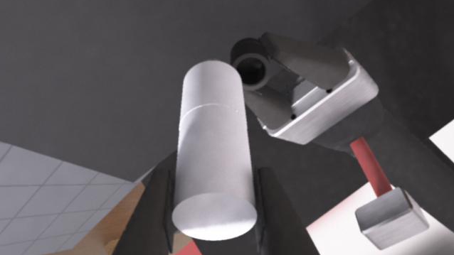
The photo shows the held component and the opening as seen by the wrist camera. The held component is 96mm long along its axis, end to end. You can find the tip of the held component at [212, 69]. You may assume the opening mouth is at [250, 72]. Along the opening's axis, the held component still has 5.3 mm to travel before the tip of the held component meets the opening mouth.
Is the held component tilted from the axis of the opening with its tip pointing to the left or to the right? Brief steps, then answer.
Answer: Tip at [212, 69]
50 mm back along its center line: [213, 130]
If it were straight, that would be at [208, 119]
The difference has a component of 3.5 px to the right
At about 2.25 px/mm, that's 3.5 / 2.25 = 1.6 mm
Its back end leans asin(1.6 / 50) = 2° that way, so its tip points to the left
=> Left
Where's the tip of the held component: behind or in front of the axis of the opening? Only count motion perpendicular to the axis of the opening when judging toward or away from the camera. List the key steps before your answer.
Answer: Tip at [212, 69], opening at [250, 72]
Gap along the axis ≈ 5.3 mm
Pushed straight in, it lands at [212, 65]
Its miss has a component of 8.9 px toward the viewer
Scale that way ≈ 1.63 px/mm
Offset = 8.9 / 1.63 = 5.5 mm
=> In front
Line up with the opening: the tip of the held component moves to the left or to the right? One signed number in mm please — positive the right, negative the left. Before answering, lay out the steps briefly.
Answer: Tip at [212, 69], opening at [250, 72]
Gap along the axis ≈ 5.3 mm
Pushed straight in, it lands at [212, 65]
Its miss has a component of 37.8 px to the left
Scale that way ≈ 1.76 px/mm
Offset = 37.8 / 1.76 = 21.5 mm
=> 21.5
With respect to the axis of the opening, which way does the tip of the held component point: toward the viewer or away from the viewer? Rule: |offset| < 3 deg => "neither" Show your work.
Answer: If it were straight, the held component would be seen about 25° from end-on
It's seen about 32° from end-on
Its back end leans 32 - 25 = 7° away from the viewer, so its tip points toward the viewer
=> Toward
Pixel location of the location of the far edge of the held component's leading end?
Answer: [213, 79]
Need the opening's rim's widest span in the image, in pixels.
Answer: 29 px
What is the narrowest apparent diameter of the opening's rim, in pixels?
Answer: 26 px
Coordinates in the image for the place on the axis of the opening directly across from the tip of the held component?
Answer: [251, 76]
